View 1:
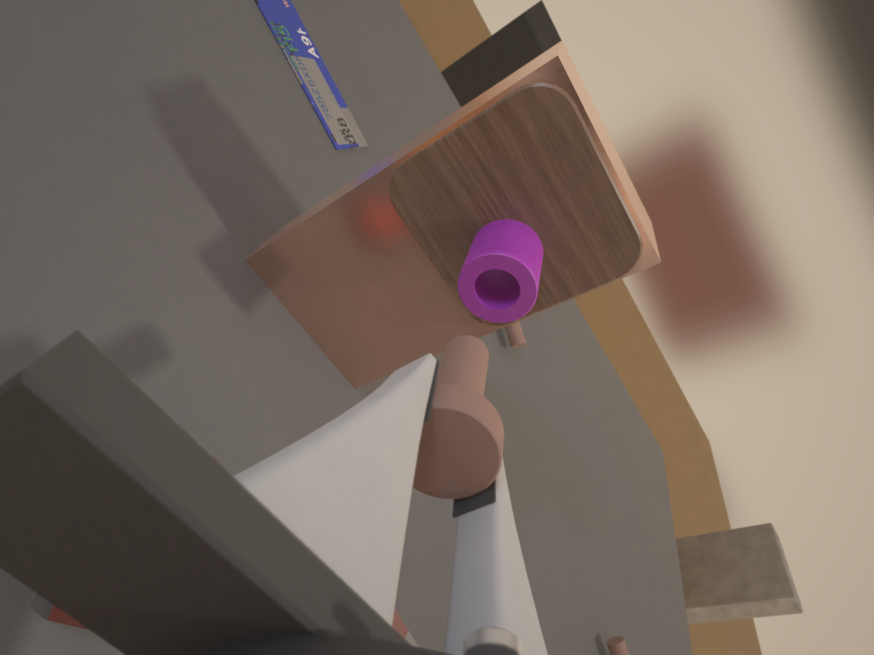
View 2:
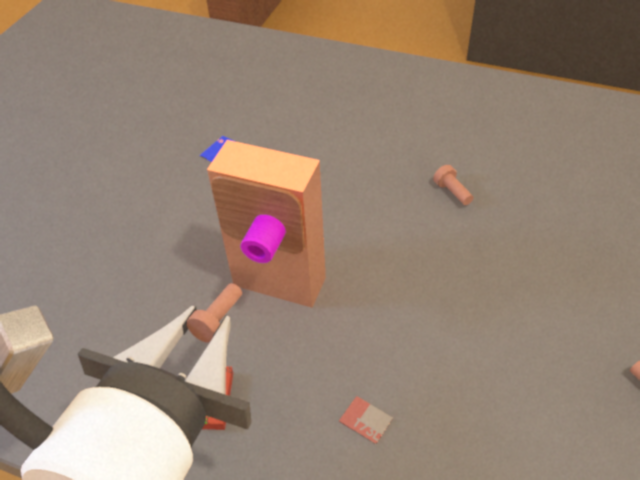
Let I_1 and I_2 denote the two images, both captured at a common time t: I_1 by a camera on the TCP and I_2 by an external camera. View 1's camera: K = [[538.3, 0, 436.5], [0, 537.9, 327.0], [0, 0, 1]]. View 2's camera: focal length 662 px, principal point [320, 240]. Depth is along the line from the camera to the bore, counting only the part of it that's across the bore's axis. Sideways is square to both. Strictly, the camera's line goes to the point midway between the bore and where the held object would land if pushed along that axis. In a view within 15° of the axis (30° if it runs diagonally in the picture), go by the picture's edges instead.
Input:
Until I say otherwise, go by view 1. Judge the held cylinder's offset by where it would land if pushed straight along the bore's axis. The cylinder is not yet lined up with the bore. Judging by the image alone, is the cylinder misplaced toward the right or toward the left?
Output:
Toward the left
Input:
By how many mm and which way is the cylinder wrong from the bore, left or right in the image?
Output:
3 mm left
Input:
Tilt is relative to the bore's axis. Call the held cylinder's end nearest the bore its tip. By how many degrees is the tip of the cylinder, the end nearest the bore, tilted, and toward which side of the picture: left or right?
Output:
2° to the left
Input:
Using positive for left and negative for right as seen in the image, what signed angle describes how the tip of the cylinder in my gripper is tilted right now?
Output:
2°
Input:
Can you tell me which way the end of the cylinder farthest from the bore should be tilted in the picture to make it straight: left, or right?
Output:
Left
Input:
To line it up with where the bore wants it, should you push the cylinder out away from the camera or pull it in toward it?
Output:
Pull in
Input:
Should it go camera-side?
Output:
Yes.
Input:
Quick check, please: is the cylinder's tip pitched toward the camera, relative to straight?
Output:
No
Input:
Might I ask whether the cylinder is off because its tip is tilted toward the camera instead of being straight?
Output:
No
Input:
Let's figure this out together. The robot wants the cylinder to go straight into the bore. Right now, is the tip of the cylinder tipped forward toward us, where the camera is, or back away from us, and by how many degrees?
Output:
Back away from us, 11 degrees.
